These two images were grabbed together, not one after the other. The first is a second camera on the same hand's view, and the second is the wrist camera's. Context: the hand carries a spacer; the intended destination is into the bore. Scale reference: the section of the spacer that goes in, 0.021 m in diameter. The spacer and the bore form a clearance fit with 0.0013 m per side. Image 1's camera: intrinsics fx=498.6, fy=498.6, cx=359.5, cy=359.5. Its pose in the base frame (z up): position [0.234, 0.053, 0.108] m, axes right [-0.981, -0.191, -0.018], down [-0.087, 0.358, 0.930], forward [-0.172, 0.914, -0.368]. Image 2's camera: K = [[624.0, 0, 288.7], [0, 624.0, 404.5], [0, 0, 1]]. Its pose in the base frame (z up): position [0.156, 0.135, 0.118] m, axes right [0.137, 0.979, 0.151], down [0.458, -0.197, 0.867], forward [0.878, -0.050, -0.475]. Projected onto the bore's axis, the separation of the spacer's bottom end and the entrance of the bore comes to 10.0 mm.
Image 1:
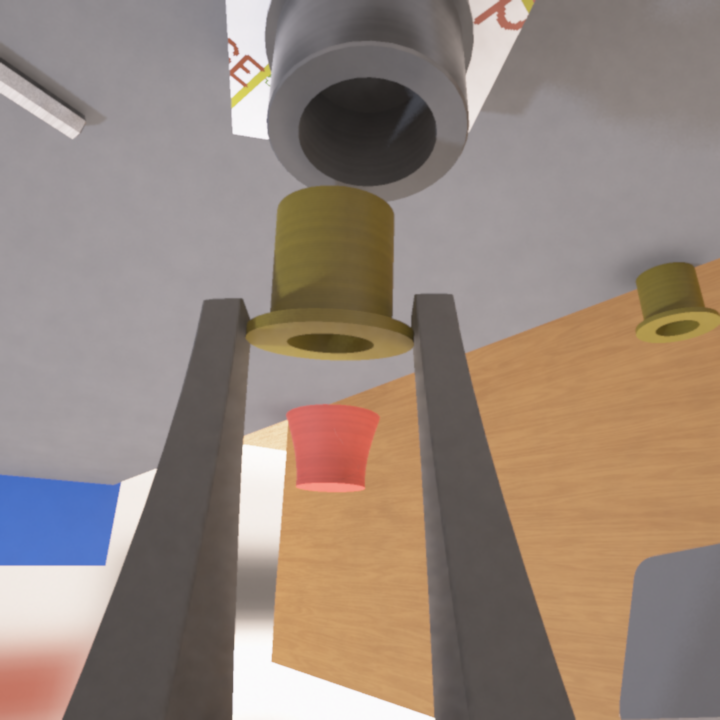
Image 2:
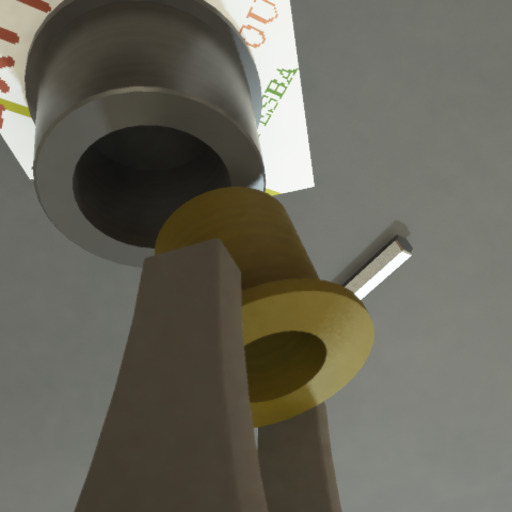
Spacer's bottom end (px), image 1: (336, 216)
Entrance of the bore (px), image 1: (367, 138)
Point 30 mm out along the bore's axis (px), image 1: (364, 292)
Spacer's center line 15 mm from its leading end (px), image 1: (332, 296)
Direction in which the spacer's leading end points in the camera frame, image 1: [0.03, -0.98, 0.20]
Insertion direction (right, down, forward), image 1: [0.02, -0.93, 0.37]
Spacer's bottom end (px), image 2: (224, 246)
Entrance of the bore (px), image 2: (154, 193)
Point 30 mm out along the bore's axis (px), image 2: (165, 357)
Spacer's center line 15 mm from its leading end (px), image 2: (254, 320)
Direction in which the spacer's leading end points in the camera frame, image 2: [-0.32, -0.81, 0.50]
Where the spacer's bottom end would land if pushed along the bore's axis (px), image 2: (218, 198)
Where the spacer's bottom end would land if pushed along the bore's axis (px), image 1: (338, 172)
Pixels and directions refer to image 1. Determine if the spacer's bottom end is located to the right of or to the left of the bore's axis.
Left
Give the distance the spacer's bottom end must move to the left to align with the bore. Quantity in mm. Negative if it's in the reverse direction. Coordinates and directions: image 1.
-5
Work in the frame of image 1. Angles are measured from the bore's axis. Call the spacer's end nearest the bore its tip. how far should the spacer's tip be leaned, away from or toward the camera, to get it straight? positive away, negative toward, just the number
+10°
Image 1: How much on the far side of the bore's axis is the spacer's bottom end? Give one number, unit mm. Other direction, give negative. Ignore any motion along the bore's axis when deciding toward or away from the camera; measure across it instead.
8
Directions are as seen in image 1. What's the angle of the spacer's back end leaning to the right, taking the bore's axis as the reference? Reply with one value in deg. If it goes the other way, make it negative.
0
